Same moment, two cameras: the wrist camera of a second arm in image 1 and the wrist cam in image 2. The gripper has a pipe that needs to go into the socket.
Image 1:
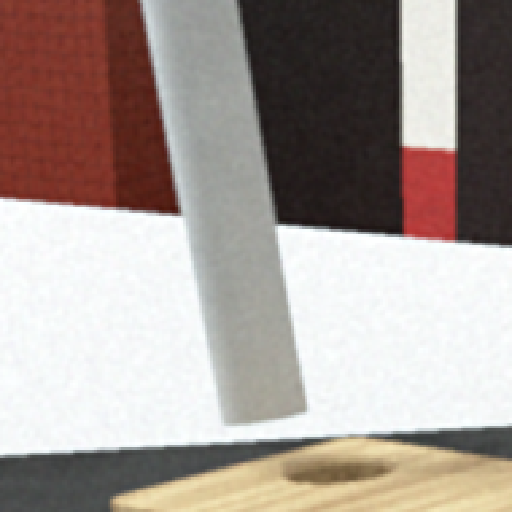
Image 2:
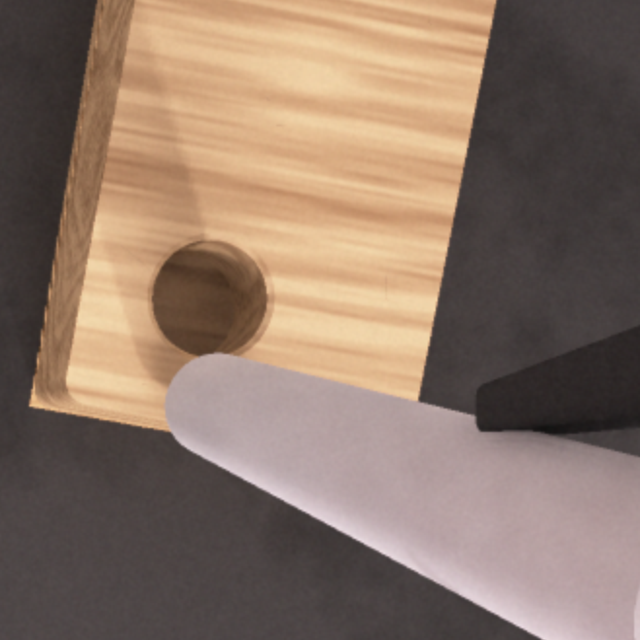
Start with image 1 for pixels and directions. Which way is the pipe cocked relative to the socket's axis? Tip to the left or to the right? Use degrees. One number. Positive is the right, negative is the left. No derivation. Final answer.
+5
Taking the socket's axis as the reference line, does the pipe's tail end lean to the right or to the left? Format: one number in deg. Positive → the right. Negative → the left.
-5
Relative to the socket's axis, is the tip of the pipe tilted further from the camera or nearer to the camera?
nearer
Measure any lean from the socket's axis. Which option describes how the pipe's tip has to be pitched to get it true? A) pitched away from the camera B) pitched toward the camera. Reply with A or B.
A
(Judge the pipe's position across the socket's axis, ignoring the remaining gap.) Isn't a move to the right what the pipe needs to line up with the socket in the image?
Yes
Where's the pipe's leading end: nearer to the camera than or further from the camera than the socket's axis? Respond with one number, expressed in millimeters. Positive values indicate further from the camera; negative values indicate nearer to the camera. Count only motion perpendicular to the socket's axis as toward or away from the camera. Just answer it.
+10.2
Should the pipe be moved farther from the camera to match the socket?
No
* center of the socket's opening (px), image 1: (339, 470)
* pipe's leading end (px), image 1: (265, 418)
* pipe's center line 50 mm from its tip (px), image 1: (203, 80)
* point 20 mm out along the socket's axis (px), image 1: (327, 336)
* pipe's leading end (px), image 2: (215, 405)
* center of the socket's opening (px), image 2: (211, 298)
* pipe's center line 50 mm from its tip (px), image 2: (342, 454)
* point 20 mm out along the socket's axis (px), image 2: (254, 282)
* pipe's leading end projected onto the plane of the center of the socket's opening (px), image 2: (202, 406)
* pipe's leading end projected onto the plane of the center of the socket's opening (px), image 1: (269, 461)
